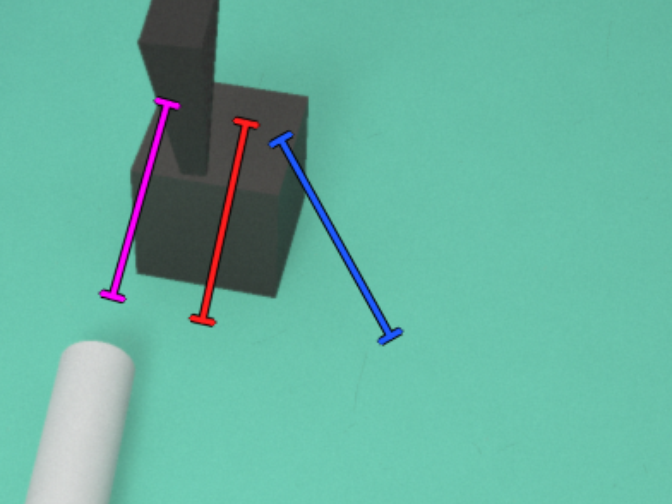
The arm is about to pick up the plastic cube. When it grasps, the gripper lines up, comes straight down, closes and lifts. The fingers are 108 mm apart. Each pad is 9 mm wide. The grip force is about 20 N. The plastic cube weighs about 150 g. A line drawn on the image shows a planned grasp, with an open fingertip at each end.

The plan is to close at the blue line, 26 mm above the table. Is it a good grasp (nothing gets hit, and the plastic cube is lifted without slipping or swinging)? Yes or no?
No
